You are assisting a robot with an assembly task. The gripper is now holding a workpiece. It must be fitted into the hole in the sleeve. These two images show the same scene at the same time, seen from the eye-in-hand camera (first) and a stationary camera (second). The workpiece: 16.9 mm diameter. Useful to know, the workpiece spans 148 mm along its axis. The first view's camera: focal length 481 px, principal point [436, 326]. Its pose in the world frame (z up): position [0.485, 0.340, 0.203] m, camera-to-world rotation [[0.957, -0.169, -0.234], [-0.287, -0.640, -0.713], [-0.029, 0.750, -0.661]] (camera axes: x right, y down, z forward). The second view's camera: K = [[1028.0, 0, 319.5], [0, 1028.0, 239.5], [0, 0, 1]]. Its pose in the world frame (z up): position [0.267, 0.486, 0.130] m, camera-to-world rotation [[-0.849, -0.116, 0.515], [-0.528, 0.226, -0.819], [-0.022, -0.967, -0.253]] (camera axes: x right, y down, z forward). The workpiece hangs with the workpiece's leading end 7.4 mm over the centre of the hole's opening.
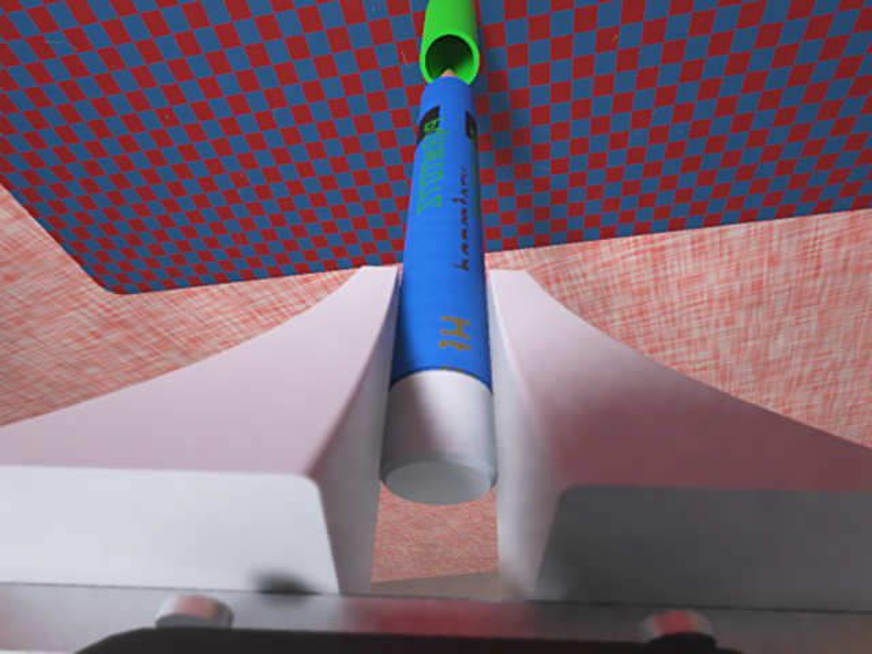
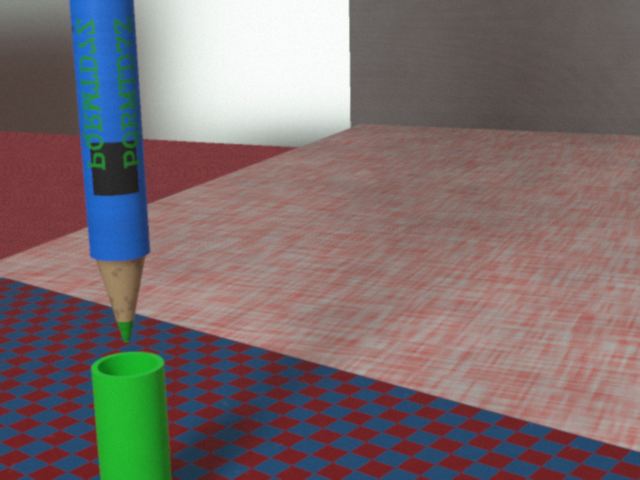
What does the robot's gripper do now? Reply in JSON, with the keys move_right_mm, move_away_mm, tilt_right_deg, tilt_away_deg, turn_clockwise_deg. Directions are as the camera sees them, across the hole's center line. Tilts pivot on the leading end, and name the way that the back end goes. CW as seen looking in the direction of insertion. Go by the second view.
{"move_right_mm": -0.2, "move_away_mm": -0.1, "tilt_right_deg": 0, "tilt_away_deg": 0, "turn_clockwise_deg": 0}
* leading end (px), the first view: [449, 70]
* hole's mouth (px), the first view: [449, 61]
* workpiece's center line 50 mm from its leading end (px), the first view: [447, 142]
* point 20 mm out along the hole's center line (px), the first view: [448, 85]
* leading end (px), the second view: [126, 340]
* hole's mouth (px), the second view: [127, 364]
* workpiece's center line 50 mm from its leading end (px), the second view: [114, 172]
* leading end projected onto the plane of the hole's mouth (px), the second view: [128, 364]
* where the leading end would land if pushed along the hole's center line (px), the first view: [449, 62]
